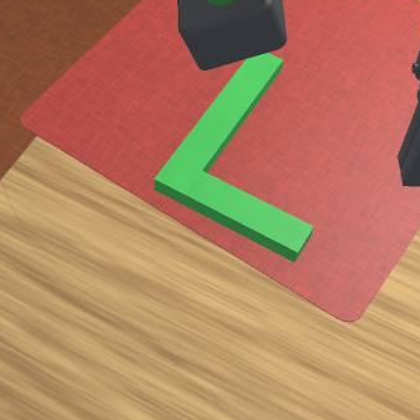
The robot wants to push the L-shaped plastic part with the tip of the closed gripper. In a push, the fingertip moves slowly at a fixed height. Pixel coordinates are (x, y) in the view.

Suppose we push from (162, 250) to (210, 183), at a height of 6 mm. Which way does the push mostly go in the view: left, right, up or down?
up

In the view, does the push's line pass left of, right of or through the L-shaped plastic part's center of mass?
Through it

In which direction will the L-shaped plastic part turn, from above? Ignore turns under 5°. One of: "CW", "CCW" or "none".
none
